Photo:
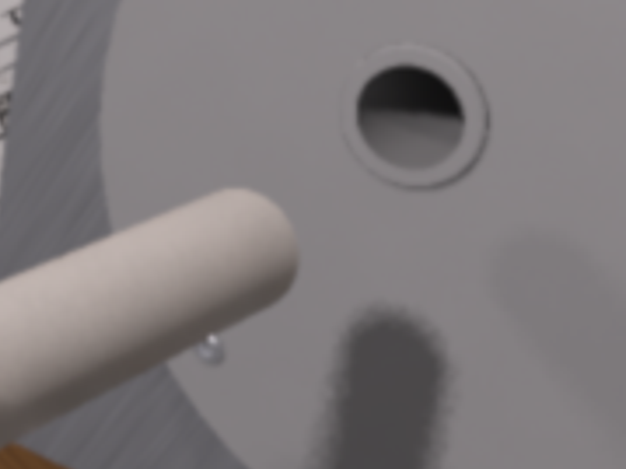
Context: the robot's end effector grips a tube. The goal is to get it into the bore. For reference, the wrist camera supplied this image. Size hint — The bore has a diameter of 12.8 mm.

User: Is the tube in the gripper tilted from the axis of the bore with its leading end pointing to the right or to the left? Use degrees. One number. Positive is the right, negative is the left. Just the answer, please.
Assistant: 4
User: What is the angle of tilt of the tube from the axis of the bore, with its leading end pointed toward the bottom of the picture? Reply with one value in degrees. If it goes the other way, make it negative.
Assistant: 6
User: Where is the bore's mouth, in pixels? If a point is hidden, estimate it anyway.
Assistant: [409, 117]
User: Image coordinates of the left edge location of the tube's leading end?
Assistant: [186, 231]
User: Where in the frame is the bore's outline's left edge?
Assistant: [356, 104]
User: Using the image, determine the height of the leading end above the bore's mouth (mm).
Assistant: 43.3 mm
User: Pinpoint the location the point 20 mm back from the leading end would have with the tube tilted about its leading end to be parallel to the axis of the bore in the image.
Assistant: [142, 327]
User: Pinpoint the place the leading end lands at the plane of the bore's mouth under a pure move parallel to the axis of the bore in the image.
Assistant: [408, 118]
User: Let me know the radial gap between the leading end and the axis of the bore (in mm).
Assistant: 0.1 mm
